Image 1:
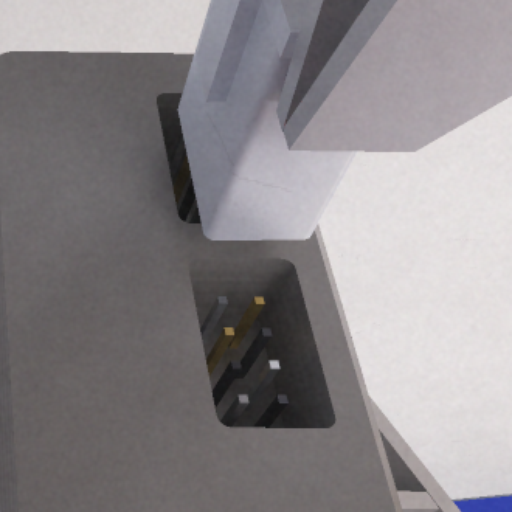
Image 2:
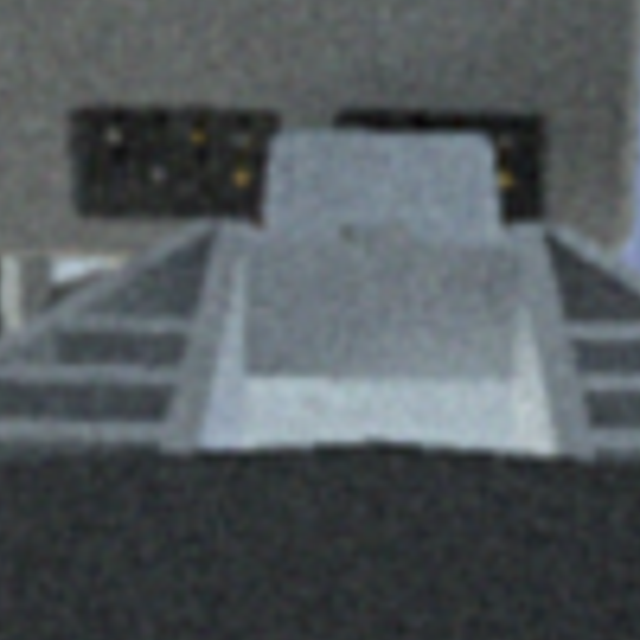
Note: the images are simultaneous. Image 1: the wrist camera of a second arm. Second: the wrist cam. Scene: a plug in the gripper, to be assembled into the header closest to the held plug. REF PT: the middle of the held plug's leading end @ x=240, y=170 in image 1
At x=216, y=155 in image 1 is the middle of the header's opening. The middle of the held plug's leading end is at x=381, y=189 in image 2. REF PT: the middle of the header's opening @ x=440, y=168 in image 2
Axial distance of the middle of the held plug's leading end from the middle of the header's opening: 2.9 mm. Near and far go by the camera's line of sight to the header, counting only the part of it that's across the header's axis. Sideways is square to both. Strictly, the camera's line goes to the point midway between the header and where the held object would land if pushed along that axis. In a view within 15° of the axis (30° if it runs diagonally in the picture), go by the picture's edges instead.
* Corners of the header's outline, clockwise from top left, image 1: x=154, y=92, x=249, y=94, x=284, y=224, x=179, y=223
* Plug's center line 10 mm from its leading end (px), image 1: x=277, y=80
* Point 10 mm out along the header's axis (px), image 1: x=253, y=70
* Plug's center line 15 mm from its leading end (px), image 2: x=380, y=270
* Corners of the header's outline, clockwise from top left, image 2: x=333, y=109, x=551, y=112, x=546, y=226, x=332, y=224
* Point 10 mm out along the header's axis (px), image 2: x=443, y=224
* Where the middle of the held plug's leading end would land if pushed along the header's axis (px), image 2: x=381, y=173
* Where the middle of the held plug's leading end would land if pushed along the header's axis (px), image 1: x=230, y=192
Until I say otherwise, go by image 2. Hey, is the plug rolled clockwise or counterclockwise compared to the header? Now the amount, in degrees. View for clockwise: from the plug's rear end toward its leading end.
0 deg
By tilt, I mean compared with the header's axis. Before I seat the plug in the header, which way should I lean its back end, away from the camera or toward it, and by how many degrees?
Away from the camera, by 2 degrees.
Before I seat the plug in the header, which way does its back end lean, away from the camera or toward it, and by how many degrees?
Toward the camera, by 2 degrees.
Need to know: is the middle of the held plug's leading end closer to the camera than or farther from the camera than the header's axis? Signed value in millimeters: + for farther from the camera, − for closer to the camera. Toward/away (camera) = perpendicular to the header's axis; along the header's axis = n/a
+0.3
